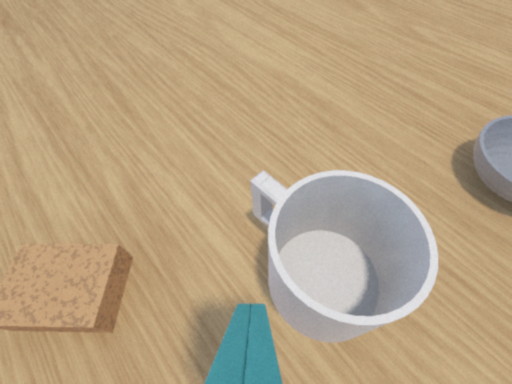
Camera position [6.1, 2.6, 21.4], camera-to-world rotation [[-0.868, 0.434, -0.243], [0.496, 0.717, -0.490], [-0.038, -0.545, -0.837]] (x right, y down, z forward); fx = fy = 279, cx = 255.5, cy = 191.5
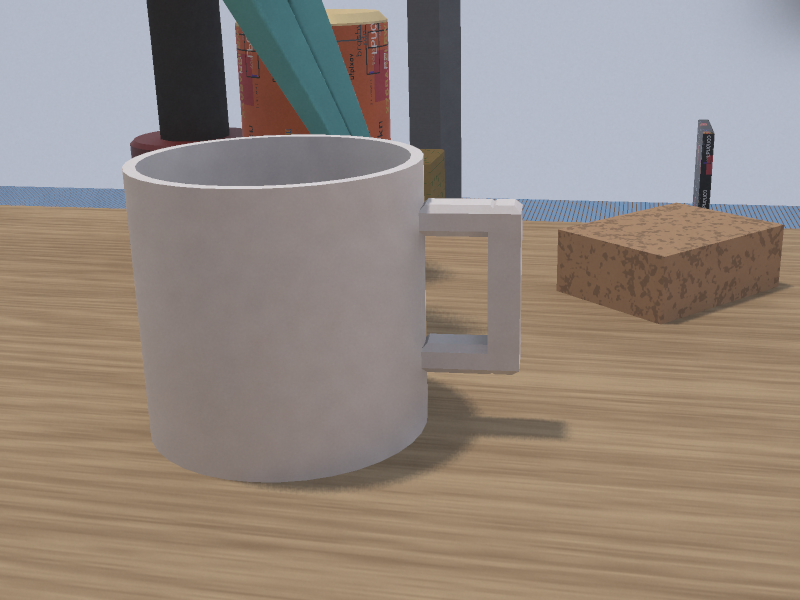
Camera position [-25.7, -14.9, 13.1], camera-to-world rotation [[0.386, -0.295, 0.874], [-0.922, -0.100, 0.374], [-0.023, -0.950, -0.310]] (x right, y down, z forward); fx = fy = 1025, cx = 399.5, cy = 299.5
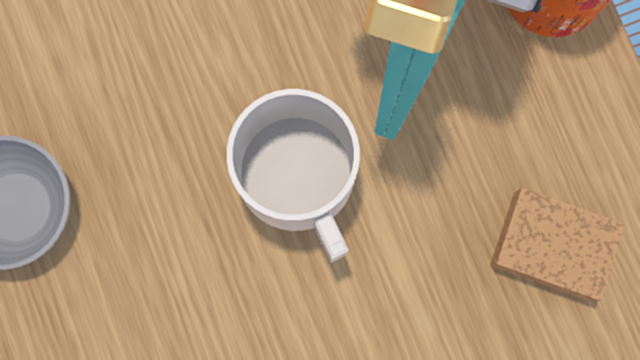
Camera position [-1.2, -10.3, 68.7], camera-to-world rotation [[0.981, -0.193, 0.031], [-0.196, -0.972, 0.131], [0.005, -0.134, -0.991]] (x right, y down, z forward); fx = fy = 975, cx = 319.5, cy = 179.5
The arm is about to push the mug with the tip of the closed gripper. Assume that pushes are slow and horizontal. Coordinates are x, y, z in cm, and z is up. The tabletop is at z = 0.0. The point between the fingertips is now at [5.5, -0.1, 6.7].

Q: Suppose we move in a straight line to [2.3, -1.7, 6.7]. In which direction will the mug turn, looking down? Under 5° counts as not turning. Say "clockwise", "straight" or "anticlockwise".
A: clockwise

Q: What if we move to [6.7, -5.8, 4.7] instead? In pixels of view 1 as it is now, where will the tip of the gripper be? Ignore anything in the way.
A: [192, 243]

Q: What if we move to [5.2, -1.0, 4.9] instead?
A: [250, 297]
